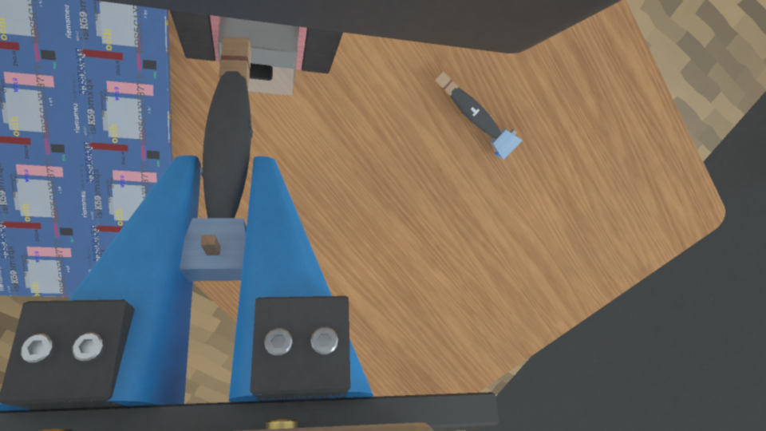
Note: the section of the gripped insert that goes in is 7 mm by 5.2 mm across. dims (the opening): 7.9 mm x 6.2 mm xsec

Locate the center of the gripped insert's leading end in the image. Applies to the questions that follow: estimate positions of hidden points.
x=237, y=43
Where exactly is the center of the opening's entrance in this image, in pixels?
x=257, y=71
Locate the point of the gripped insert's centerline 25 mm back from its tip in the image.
x=230, y=119
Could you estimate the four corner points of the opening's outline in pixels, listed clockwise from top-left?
x=243, y=63, x=271, y=66, x=271, y=80, x=244, y=77
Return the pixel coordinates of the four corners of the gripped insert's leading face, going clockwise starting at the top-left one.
x=222, y=36, x=249, y=37, x=251, y=51, x=226, y=50
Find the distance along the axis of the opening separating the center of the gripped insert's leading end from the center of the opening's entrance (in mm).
0.7
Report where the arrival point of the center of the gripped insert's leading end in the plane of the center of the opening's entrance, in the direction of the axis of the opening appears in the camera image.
x=237, y=41
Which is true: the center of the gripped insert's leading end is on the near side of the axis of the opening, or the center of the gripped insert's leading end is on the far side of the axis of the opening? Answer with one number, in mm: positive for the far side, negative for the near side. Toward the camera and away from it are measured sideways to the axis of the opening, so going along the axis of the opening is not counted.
-11.0
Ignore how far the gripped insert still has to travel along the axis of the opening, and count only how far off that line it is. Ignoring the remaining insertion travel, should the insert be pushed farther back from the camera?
Yes.
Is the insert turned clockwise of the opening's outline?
No.
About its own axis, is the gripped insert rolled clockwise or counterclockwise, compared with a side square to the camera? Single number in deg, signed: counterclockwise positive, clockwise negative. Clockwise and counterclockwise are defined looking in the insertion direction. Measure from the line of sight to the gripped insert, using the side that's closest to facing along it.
12
